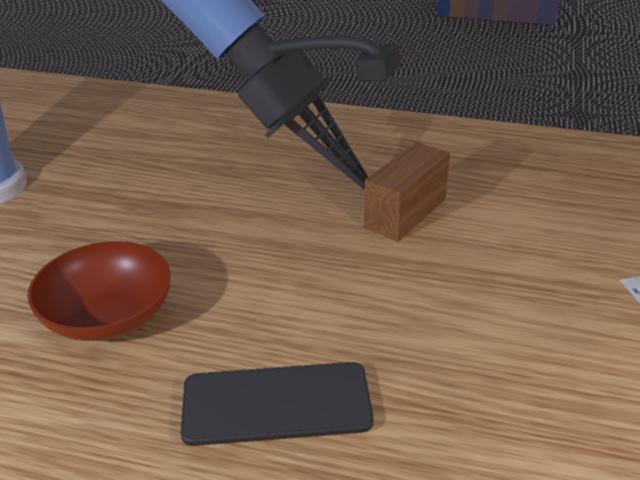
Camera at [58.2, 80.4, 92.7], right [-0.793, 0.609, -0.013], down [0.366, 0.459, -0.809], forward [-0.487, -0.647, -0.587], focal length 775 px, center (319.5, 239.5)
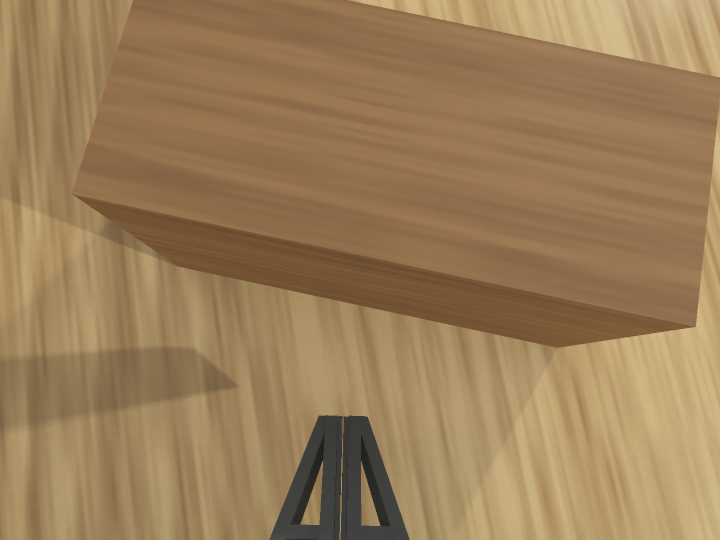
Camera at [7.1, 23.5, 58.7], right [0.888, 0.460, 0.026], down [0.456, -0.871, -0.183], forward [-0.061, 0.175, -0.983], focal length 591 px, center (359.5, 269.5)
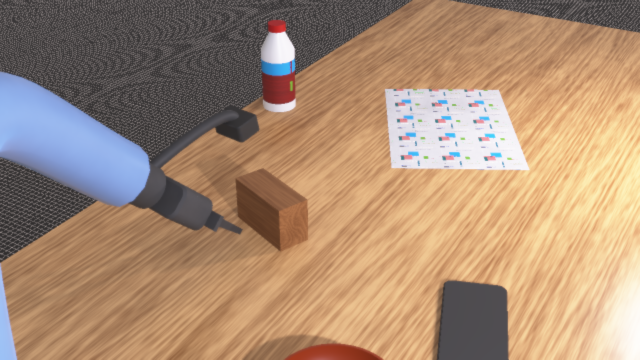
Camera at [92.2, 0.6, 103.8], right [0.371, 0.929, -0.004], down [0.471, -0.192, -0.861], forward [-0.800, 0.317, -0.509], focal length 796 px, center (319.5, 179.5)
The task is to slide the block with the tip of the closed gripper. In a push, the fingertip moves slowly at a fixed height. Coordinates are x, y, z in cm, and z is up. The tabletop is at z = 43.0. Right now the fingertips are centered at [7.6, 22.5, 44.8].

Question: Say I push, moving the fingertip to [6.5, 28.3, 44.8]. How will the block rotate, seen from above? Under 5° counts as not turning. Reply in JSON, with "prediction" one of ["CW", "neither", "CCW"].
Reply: {"prediction": "CCW"}
